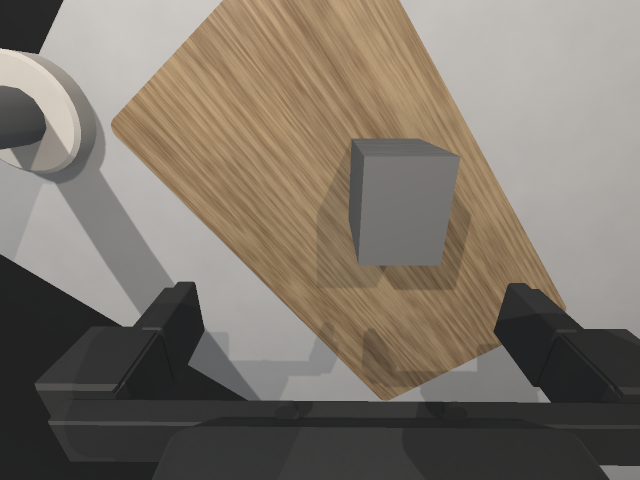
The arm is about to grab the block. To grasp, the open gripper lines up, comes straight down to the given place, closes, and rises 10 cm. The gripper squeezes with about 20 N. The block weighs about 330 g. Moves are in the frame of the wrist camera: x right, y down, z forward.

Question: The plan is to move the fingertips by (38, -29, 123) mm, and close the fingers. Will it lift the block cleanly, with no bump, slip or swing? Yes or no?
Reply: Yes
